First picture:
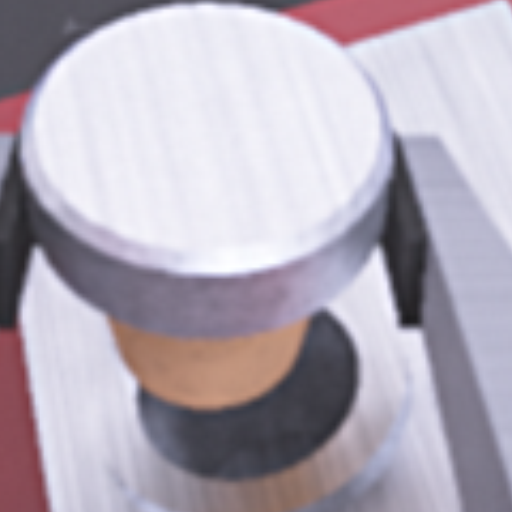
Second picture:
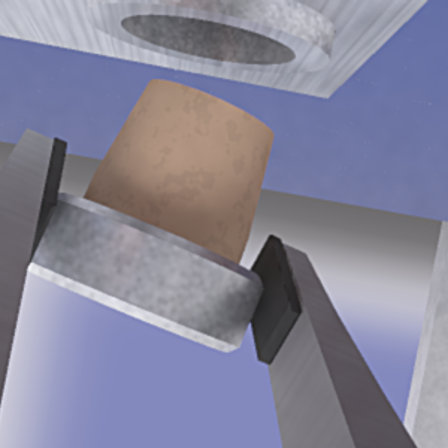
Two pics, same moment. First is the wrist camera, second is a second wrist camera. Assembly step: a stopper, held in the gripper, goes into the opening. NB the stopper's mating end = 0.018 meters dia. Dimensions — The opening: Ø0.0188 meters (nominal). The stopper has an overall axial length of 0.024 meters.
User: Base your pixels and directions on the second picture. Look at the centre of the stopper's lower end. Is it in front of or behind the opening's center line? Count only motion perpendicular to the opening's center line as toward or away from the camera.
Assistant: behind
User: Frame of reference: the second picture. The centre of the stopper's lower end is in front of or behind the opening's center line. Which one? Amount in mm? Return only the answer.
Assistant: behind, 1 mm
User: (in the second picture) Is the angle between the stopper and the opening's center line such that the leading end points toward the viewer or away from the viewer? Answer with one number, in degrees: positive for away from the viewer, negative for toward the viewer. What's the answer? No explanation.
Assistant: +2
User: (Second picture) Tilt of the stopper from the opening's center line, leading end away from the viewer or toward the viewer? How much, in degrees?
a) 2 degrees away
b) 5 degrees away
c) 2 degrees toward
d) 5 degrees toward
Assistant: a
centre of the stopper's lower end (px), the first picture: (207, 330)
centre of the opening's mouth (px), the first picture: (246, 381)
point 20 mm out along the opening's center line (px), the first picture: (189, 225)
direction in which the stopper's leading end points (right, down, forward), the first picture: [0.02, 0.66, 0.75]
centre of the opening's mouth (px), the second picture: (208, 41)
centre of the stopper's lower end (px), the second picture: (211, 109)
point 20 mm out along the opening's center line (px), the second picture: (176, 228)
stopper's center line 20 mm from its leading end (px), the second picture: (141, 281)
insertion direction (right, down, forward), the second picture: [0.17, -0.98, -0.09]
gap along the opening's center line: 7 mm
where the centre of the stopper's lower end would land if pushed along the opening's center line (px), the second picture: (222, 45)
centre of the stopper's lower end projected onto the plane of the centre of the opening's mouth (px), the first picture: (226, 379)
